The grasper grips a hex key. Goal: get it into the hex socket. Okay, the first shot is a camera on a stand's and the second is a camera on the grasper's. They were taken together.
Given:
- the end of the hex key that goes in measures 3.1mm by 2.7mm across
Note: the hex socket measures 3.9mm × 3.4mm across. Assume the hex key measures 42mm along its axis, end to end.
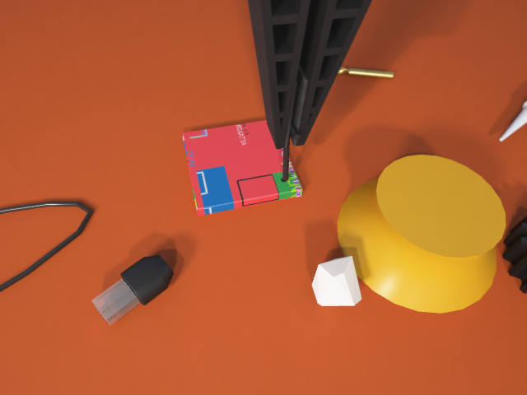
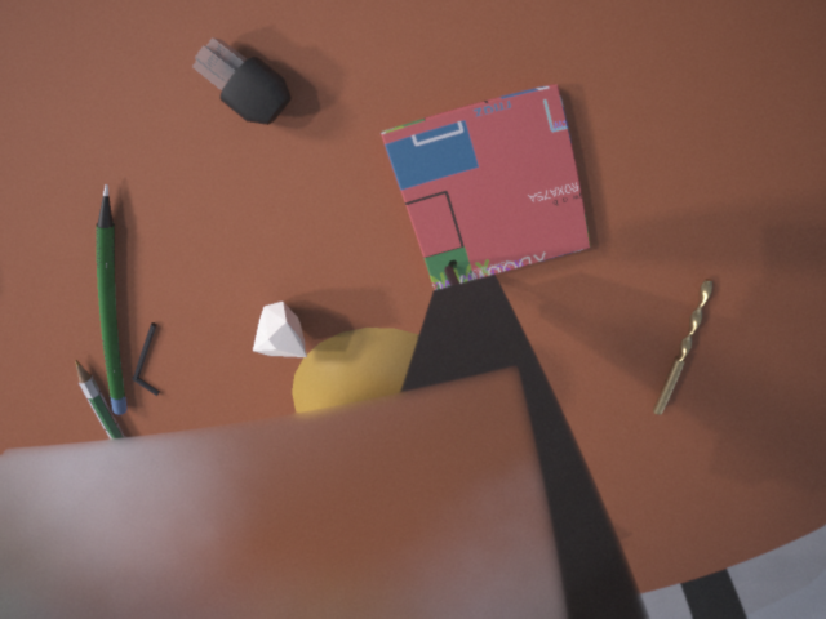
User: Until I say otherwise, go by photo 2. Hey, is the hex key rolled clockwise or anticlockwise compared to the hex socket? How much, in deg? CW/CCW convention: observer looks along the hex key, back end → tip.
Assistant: Can't tell exactly from this view: probably between 14.0° clockwise and 23.0° anticlockwise. I'd look again from closer, or from another side.
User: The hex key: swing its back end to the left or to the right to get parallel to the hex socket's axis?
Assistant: Left
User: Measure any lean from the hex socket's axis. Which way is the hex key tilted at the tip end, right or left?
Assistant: Left
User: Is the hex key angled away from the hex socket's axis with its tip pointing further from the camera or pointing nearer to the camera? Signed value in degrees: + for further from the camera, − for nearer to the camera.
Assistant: +2.6
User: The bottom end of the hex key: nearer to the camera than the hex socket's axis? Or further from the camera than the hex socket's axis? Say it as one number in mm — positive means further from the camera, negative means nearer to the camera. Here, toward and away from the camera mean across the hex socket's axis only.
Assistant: +0.5
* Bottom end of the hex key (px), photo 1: (285, 179)
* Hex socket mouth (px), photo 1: (283, 179)
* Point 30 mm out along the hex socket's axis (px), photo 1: (288, 140)
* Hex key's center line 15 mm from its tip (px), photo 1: (286, 159)
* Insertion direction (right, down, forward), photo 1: [-0.03, 0.59, 0.81]
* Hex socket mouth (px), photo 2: (453, 264)
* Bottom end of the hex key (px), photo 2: (448, 269)
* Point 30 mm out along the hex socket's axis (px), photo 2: (460, 307)
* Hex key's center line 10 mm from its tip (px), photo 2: (453, 280)
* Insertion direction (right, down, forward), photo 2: [0.02, -0.47, 0.88]
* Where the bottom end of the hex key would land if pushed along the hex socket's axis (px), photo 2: (448, 266)
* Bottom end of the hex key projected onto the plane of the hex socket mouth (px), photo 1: (285, 182)
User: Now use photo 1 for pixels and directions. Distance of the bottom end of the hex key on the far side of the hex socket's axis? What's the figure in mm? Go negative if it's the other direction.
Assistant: -1.7
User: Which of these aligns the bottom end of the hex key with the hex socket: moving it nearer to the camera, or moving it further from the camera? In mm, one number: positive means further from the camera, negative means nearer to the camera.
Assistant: +1.7
